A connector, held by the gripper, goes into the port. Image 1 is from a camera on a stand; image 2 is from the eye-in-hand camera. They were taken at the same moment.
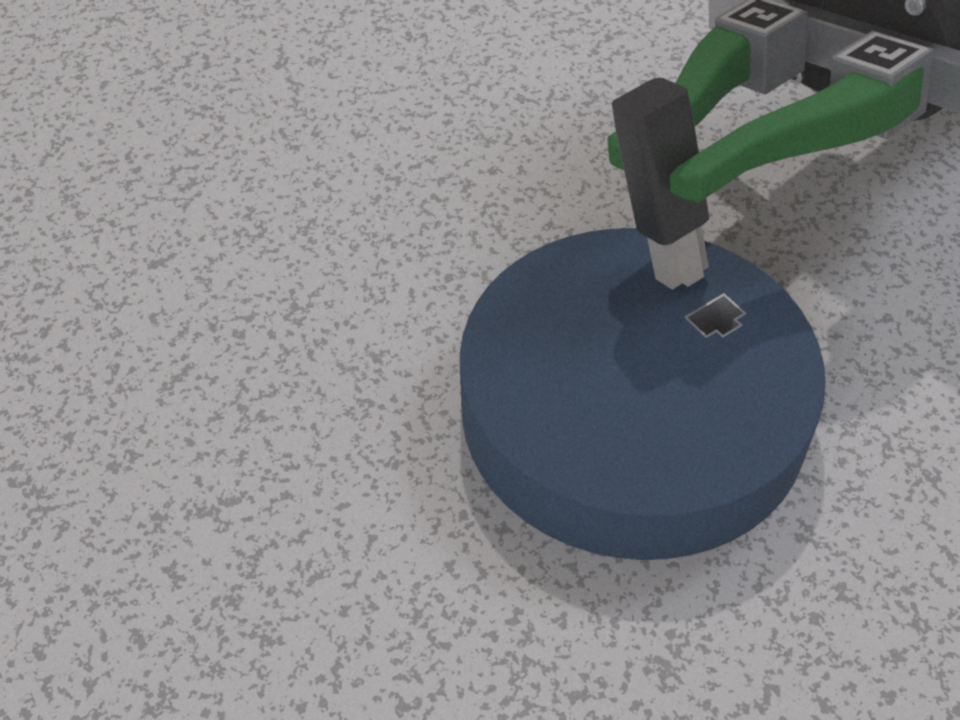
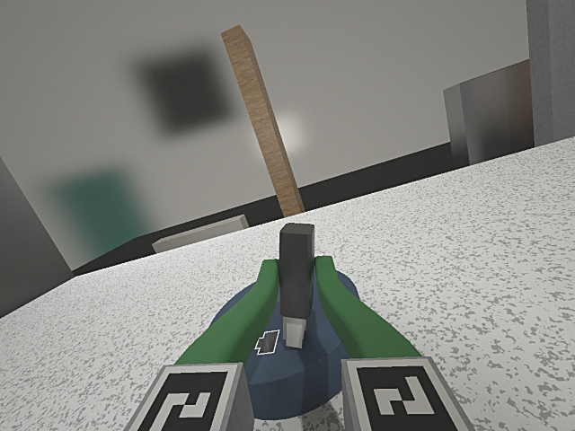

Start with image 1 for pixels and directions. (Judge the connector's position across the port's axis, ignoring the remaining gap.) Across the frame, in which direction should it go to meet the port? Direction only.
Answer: right
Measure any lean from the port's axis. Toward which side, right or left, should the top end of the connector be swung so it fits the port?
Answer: right
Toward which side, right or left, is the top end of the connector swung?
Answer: left
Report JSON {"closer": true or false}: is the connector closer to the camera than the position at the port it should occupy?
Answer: {"closer": false}
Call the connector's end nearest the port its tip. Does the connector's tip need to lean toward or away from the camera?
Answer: It needs to lean away from the camera.
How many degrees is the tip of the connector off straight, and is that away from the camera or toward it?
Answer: 8°, toward the camera
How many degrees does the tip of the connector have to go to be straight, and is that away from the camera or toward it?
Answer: 8°, away from the camera
